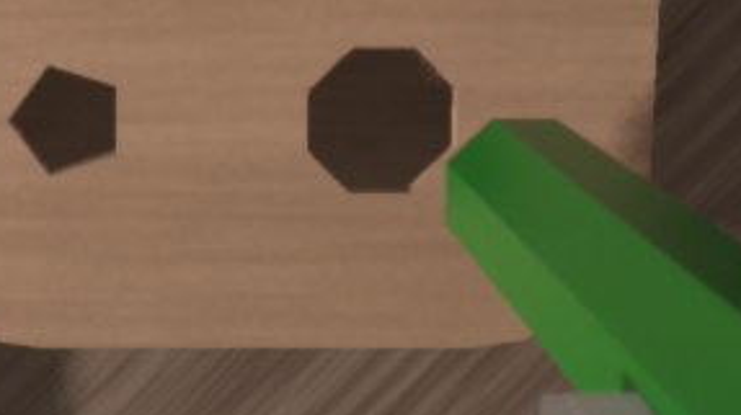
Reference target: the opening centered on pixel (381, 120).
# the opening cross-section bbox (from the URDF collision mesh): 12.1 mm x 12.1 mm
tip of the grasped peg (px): [521, 193]
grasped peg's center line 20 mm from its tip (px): [600, 266]
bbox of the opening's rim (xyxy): [307, 47, 457, 193]
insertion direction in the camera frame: [0.00, -0.15, 0.99]
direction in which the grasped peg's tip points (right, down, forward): [0.00, -0.12, 0.99]
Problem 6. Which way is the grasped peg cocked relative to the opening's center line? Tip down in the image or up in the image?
down
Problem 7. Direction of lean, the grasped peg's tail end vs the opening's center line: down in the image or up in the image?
up
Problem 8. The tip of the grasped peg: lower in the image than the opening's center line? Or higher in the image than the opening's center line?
lower
